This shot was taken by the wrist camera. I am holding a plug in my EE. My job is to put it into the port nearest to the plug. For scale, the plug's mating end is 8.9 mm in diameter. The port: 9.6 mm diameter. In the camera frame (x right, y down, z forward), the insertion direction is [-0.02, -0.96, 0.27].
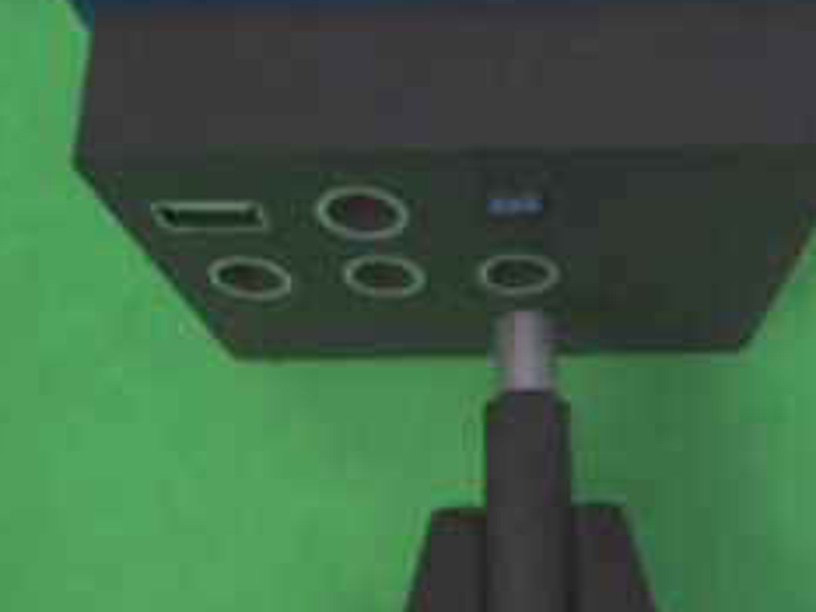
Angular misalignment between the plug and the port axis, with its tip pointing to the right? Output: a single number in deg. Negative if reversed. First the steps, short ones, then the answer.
Tip at [525, 314]
30 mm back along its center line: [528, 518]
If it were straight, that would be at [528, 515]
The difference has a component of 0.4 px to the left
At about 7.29 px/mm, that's 0.4 / 7.29 = 0.1 mm
Its back end leans asin(0.1 / 30) = 0° that way
Answer: 0
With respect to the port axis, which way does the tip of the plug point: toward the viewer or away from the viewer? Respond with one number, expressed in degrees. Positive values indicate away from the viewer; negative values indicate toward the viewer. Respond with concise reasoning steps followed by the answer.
Tip at [525, 314]
30 mm back along its center line: [528, 518]
If it were straight, that would be at [528, 515]
The difference has a component of 2.9 px away from the viewer
At about 1.65 px/mm, that's 2.9 / 1.65 = 1.8 mm
Its back end leans asin(1.8 / 30) = 3° that way, so its tip points toward the viewer
Answer: -3
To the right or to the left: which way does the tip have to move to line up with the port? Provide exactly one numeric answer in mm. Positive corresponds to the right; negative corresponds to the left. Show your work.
Tip at [525, 314], port at [517, 274]
Gap along the axis ≈ 6.4 mm
Pushed straight in, it lands at [524, 274]
Its miss has a component of 7.1 px to the right
Scale that way ≈ 6.79 px/mm
Offset = 7.1 / 6.79 = 1.0 mm
Answer: -1.0
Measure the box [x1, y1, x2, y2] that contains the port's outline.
[484, 257, 549, 289]
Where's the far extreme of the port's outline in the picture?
[517, 289]
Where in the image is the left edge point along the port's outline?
[484, 274]
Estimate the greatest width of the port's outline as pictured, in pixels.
65
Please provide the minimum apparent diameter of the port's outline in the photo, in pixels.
32
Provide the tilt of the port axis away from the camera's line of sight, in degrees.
61
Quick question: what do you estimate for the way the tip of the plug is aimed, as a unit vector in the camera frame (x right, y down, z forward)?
[-0.02, -0.98, 0.21]
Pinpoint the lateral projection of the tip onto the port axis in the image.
[517, 314]
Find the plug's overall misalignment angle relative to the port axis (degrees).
3
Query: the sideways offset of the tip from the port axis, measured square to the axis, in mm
1.1
